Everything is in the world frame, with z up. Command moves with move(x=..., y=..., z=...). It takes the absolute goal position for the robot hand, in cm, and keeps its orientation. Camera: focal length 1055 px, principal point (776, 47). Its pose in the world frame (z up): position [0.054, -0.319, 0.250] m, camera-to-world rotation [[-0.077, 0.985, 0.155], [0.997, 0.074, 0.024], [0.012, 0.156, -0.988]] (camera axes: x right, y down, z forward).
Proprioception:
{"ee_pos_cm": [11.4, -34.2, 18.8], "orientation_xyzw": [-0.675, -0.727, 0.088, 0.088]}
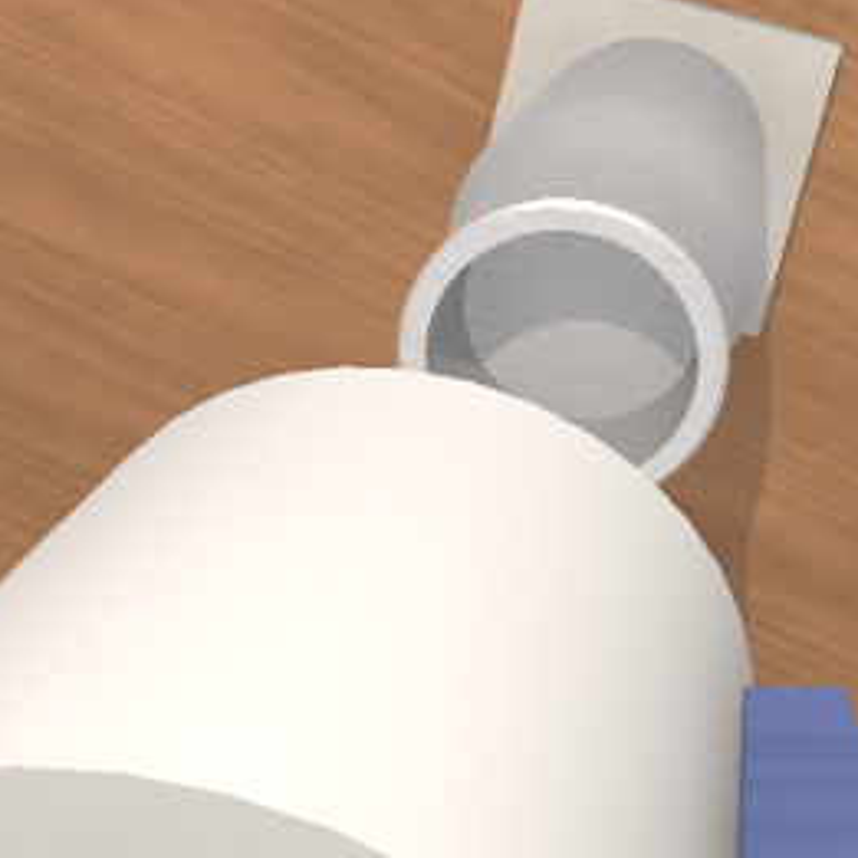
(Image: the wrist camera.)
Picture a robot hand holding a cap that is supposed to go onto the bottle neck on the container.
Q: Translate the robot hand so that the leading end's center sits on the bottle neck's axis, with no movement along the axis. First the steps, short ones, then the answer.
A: Now at [11.4, -34.2, 18.8]
Move by [0.7, -0.1, 0.0]
x: 11.4 + 0.7 = 12.1
y: -34.2 - 0.1 = -34.3
z: 18.8 + 0.0 = 18.8
So: move(x=12.1, y=-34.3, z=18.8)
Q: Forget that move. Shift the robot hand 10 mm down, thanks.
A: move(x=11.4, y=-34.2, z=17.8)
